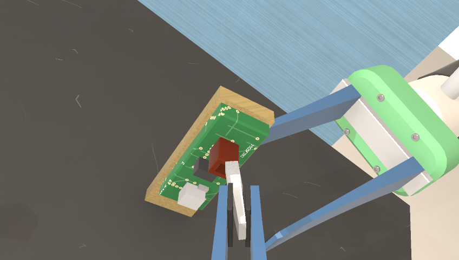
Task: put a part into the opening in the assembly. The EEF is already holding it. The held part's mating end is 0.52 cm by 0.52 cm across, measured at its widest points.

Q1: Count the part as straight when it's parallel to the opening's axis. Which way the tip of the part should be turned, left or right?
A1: It should be turned to the right.
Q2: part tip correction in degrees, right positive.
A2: 7.4
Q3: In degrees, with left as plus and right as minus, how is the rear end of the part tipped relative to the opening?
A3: -7.4°
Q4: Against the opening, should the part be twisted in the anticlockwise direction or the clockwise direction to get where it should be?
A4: clockwise
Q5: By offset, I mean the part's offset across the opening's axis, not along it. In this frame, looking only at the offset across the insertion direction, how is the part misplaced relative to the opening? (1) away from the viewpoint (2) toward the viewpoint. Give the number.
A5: 2
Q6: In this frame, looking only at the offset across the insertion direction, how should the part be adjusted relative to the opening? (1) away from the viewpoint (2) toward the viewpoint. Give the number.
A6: 1
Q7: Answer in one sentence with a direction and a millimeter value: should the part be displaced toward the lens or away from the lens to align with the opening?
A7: It should be displaced 6.2 mm away from the lens.
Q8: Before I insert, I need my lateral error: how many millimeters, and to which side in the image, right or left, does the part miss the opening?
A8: 3.3 mm, right
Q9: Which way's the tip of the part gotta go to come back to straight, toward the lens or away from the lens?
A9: Toward
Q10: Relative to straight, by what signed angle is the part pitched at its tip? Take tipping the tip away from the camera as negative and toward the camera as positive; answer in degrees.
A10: -6.8°
